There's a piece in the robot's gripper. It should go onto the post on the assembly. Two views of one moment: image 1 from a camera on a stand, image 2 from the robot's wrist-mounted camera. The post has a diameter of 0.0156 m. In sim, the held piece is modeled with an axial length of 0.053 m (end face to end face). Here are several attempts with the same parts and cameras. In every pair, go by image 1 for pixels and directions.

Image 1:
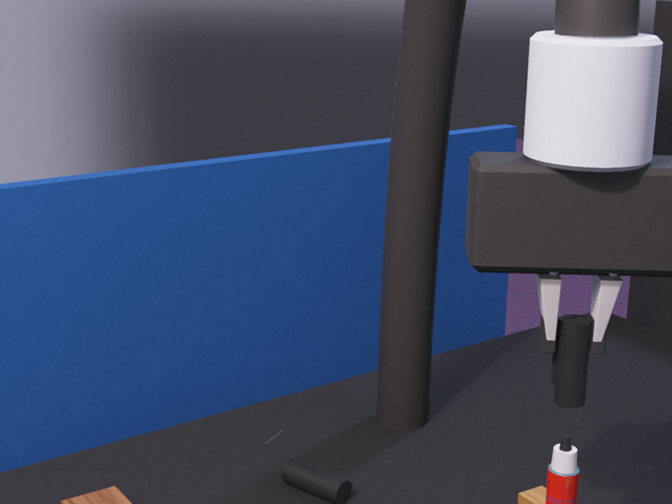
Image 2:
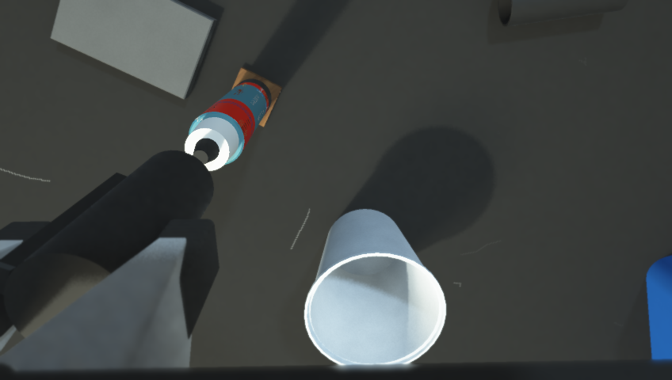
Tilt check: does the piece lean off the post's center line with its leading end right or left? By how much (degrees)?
0°
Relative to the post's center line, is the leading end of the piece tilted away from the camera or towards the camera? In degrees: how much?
0°
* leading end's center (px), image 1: (569, 402)
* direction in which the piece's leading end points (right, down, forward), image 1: [-0.01, 0.96, 0.27]

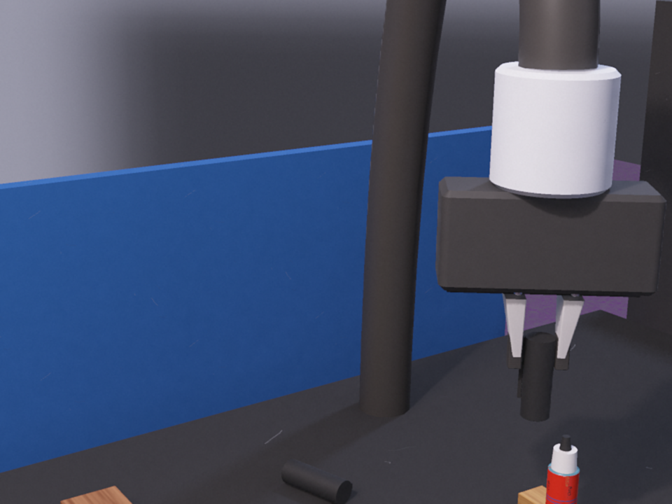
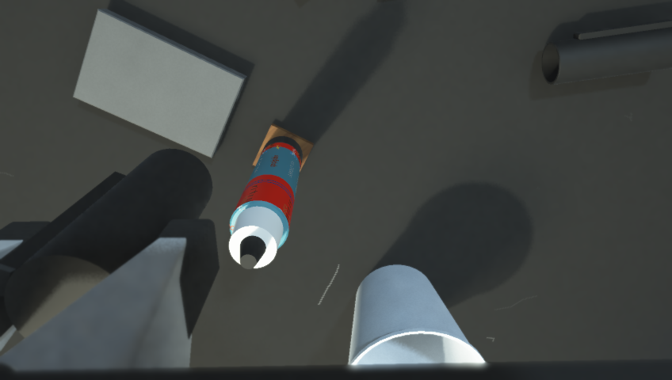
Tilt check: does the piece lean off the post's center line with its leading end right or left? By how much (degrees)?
left, 1°
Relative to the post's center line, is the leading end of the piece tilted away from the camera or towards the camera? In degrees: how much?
away, 1°
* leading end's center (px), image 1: (534, 415)
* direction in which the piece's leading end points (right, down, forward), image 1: [-0.02, 0.96, 0.29]

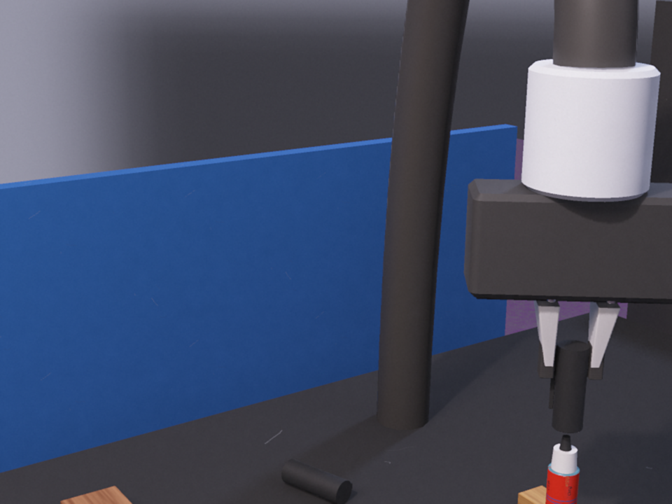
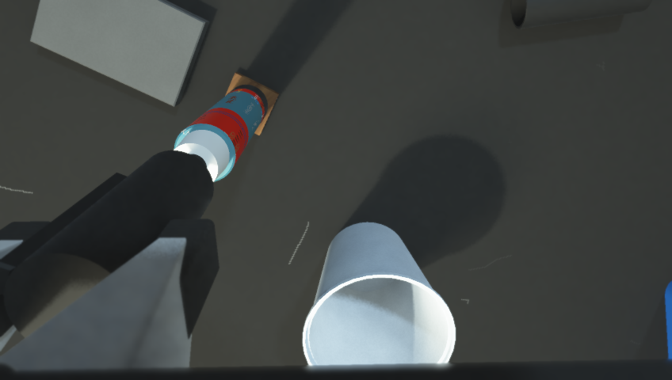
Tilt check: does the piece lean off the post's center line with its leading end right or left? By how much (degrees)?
0°
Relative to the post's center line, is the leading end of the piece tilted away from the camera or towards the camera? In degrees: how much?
0°
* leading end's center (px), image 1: (567, 426)
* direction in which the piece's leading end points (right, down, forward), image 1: [-0.01, 0.96, 0.28]

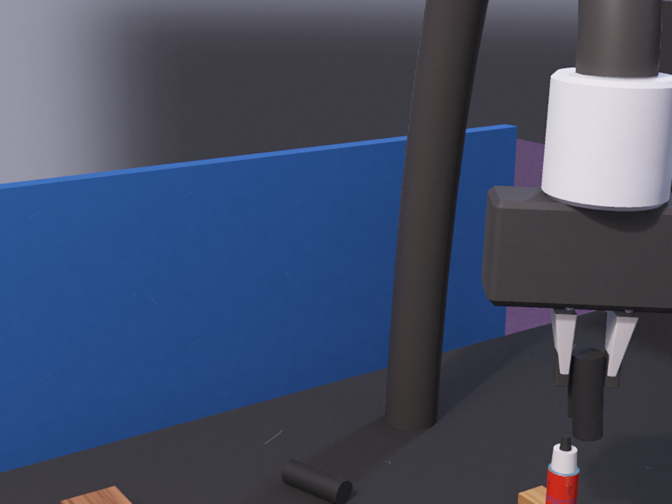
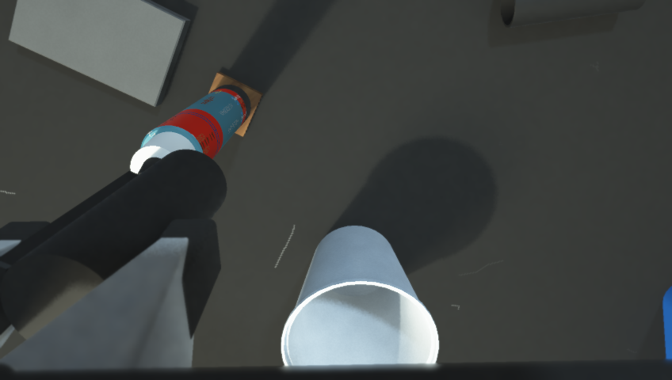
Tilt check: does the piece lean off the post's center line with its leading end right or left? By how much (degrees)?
right, 4°
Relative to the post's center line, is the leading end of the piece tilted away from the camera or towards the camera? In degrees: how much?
away, 1°
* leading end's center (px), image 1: (587, 434)
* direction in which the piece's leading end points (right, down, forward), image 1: [0.06, 0.96, 0.28]

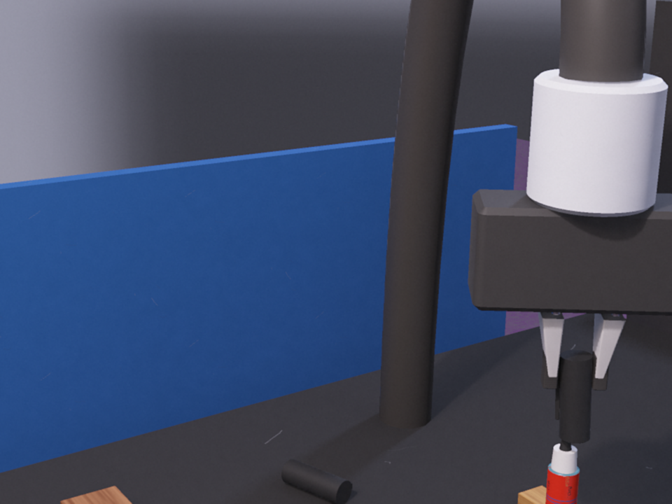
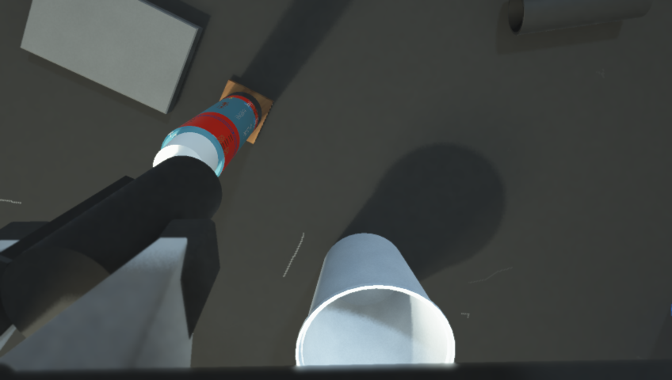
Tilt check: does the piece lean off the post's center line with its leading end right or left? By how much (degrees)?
right, 3°
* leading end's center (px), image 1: (574, 436)
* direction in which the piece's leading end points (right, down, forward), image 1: [0.04, 0.96, 0.27]
